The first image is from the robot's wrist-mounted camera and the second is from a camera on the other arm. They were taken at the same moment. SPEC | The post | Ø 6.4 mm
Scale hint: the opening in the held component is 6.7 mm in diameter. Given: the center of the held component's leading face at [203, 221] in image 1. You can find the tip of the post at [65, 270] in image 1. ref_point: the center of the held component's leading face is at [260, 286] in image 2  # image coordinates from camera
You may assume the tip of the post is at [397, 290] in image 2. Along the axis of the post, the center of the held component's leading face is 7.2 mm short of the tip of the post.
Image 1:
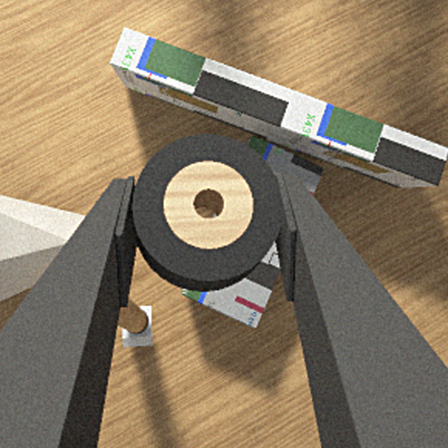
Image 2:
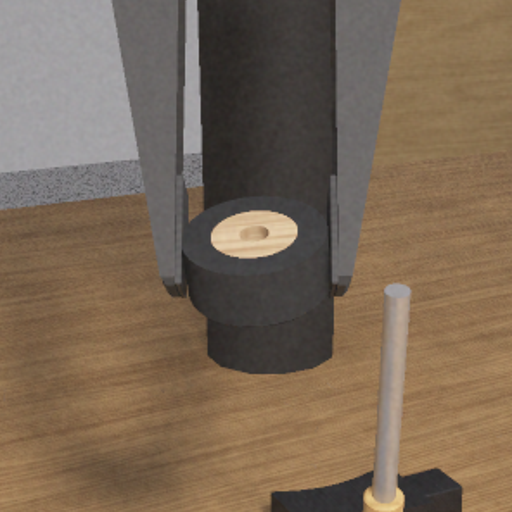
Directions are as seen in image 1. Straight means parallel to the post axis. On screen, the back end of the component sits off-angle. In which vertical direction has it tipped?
Up
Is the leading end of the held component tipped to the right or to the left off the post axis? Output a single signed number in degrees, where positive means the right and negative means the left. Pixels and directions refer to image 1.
-5
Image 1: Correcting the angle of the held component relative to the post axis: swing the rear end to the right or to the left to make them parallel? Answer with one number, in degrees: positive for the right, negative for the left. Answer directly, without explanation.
-5
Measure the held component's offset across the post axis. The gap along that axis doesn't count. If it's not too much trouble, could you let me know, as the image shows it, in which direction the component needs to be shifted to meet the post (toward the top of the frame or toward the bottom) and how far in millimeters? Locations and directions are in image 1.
Toward the bottom of the frame, 10.6 mm
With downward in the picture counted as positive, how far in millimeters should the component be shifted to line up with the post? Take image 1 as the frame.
+10.6 mm
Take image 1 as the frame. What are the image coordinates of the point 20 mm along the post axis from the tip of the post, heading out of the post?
[46, 256]
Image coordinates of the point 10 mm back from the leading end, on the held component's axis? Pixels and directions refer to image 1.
[207, 209]
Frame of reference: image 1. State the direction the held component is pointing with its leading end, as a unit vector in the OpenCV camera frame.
[-0.14, 0.44, 0.89]
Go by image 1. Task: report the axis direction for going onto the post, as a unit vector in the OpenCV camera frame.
[-0.05, 0.40, 0.92]
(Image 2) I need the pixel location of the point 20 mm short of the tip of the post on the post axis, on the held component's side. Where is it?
[402, 218]
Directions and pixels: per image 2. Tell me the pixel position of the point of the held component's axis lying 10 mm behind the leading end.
[256, 250]
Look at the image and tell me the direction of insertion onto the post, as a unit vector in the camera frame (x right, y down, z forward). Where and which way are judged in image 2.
[-0.03, 0.86, 0.51]
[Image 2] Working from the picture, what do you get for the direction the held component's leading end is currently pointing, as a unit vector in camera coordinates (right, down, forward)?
[0.05, 0.83, 0.55]
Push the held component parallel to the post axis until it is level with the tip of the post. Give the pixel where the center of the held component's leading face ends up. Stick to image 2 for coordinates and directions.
[260, 312]
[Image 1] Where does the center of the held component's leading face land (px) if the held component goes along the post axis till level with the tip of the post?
[203, 227]
